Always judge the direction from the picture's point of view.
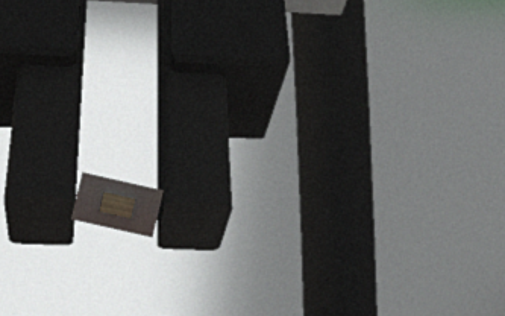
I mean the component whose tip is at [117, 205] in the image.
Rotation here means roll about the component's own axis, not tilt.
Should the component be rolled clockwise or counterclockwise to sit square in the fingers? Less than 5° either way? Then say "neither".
Counterclockwise

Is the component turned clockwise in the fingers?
Yes
